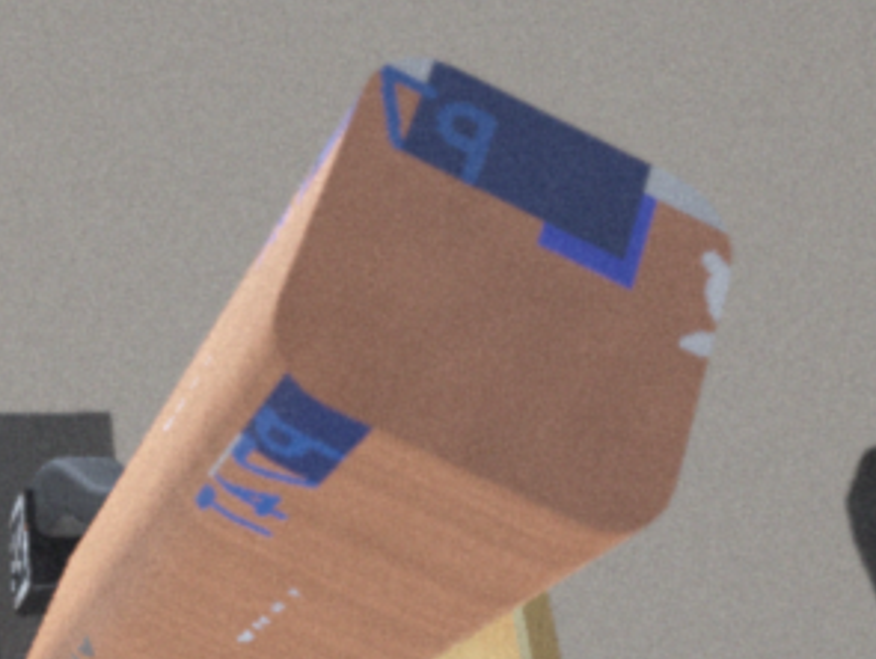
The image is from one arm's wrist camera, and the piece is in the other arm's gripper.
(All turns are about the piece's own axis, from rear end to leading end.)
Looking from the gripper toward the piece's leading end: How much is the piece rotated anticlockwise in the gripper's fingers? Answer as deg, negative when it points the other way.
28
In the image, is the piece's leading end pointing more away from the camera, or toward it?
toward
